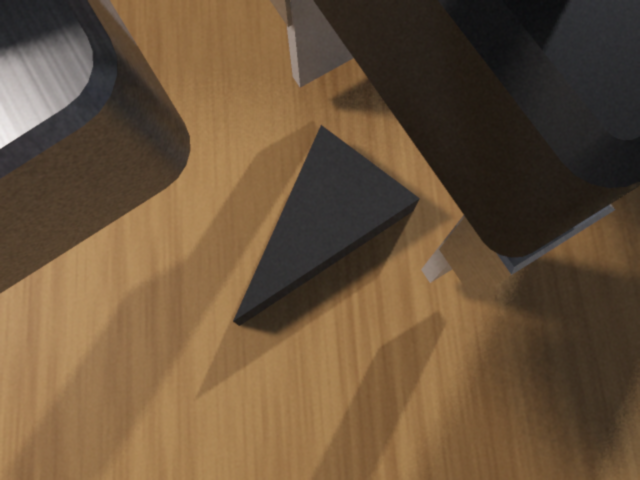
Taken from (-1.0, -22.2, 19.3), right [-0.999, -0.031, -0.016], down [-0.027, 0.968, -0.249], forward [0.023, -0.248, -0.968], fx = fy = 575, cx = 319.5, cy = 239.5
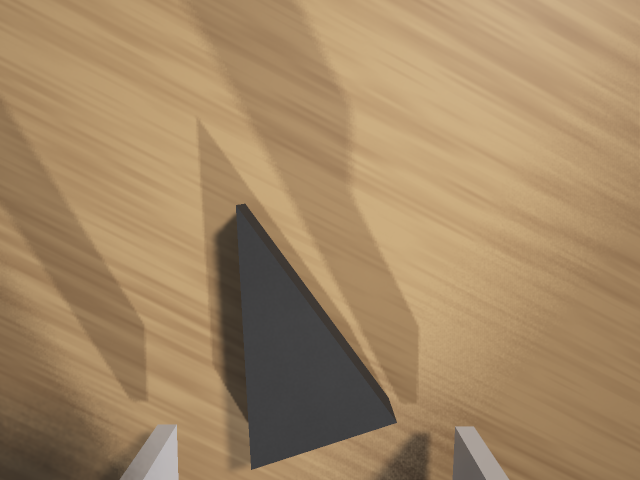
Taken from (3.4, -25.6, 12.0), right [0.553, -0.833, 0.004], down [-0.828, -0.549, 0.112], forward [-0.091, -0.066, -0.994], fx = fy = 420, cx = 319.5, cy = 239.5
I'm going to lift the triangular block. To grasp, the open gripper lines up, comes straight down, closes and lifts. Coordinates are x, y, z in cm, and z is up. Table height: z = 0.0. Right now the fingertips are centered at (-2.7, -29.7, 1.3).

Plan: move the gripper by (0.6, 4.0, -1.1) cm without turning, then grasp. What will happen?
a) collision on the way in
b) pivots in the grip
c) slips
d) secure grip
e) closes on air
a

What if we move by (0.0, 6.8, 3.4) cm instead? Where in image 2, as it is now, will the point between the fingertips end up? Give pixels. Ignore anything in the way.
(3, 390)
